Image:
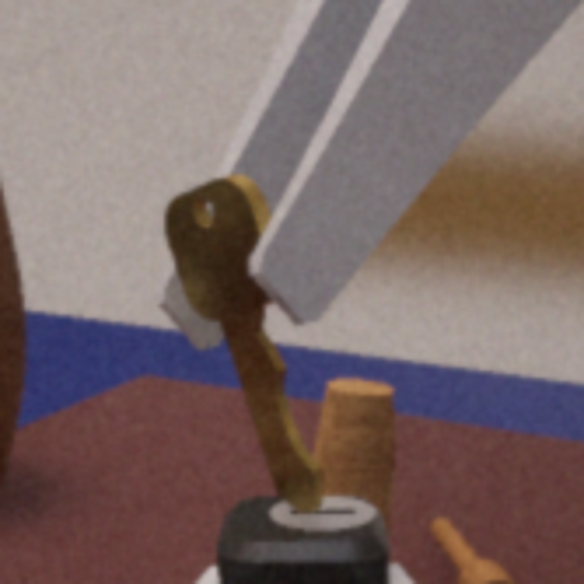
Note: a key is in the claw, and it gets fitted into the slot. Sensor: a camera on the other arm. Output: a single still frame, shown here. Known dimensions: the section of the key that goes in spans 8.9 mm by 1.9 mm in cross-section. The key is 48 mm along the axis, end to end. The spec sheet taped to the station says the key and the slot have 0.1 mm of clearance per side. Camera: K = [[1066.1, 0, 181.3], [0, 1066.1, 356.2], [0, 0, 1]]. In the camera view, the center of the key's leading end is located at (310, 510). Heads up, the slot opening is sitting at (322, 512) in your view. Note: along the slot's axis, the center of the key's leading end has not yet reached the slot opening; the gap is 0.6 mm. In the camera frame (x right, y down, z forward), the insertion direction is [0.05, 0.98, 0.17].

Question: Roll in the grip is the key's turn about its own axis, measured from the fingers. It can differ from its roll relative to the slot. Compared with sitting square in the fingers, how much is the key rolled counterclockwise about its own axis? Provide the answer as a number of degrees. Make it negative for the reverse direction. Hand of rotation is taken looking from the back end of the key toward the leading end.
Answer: 0
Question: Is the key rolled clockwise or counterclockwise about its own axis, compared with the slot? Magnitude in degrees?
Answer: clockwise, 42 deg
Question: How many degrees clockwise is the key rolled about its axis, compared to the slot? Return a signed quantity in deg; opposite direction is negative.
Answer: 42
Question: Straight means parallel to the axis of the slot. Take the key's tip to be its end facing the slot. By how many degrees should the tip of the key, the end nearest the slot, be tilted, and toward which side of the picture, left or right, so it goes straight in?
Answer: 16° to the left
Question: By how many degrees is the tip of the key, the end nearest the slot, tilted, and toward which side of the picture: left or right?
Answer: 16° to the right
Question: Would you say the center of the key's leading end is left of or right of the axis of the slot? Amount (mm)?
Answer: left, 1.8 mm
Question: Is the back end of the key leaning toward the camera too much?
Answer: No
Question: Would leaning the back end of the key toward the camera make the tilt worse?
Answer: No
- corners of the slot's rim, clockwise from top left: (290, 510), (355, 509), (356, 514), (290, 515)
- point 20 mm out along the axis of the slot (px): (319, 372)
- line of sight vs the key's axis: 76 deg
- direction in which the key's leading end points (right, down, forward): [0.32, 0.95, 0.06]
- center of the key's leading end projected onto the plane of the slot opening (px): (310, 514)
